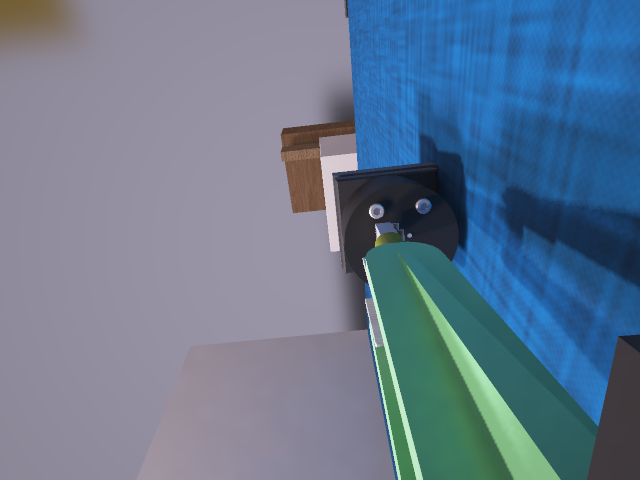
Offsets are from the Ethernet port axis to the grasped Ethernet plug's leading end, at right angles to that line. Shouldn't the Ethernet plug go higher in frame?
No

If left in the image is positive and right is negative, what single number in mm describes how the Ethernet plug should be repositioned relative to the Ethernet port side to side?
-4.1 mm
